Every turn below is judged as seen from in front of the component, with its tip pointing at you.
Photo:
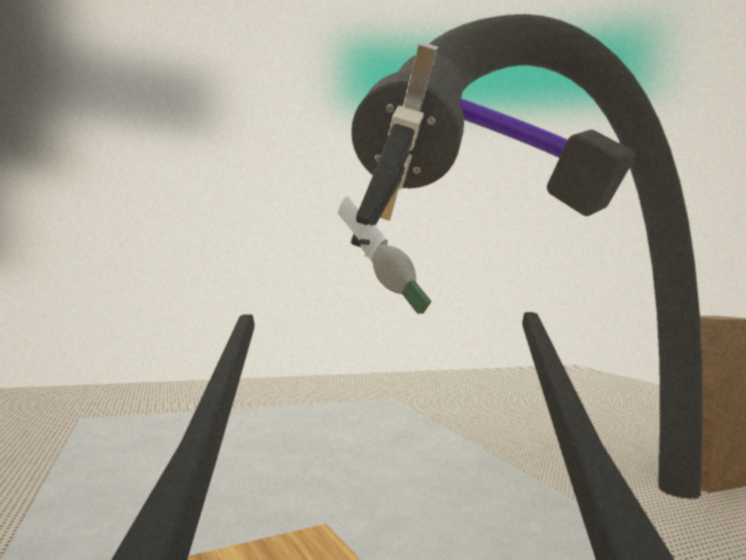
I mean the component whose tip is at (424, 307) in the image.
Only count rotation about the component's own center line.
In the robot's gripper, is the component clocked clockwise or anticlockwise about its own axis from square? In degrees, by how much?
clockwise, 16°
